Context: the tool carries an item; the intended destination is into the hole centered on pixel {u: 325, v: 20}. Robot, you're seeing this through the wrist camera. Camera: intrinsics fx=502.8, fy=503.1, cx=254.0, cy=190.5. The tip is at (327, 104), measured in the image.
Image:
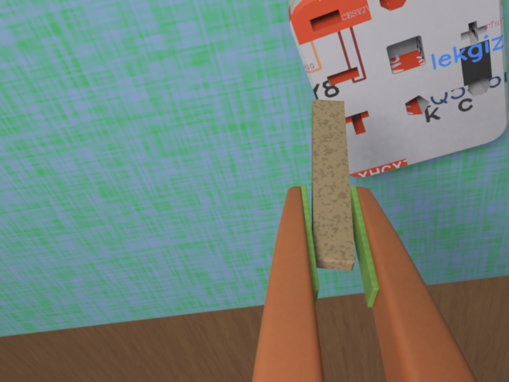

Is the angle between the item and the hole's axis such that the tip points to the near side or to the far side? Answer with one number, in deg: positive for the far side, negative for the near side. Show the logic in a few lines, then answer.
Tip at (327, 104)
50 mm back along its center line: (331, 224)
If it were straight, that would be at (348, 216)
The difference has a component of 5.5 px to the far side
At about 2.67 px/mm, that's 5.5 / 2.67 = 2.1 mm
Its back end leans asin(2.1 / 50) = 2° that way, so its tip points to the near side
Answer: -2
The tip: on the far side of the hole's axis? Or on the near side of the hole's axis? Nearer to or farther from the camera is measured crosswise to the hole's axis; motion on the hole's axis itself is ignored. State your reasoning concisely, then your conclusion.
Tip at (327, 104), hole at (325, 20)
Gap along the axis ≈ 40.4 mm
Pushed straight in, it lands at (316, 44)
Its miss has a component of 20.4 px to the far side
Scale that way ≈ 2.47 px/mm
Offset = 20.4 / 2.47 = 8.3 mm
Answer: far side
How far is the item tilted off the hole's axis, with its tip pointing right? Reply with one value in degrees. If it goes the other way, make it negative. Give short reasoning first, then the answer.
Tip at (327, 104)
50 mm back along its center line: (331, 224)
If it were straight, that would be at (348, 216)
The difference has a component of 18.5 px left
At about 3.99 px/mm, that's 18.5 / 3.99 = 4.6 mm
Its back end leans asin(4.6 / 50) = 5° that way, so its tip points right
Answer: 5
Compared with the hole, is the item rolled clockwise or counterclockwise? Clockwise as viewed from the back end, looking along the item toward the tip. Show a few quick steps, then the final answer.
Across its tip, its midline runs from (314, 103) to (341, 104)
Matched to the hole, that would run from (314, 107) to (341, 100)
So it's rolled about 23° clockwise
Answer: clockwise
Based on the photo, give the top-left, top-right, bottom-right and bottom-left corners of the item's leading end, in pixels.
(314, 99), (342, 101), (340, 108), (313, 106)
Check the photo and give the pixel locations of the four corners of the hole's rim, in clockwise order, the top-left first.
(309, 20), (338, 9), (342, 21), (313, 31)
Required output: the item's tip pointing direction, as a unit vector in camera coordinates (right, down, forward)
[0.08, -0.73, 0.68]
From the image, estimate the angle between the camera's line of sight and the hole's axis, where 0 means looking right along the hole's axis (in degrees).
26
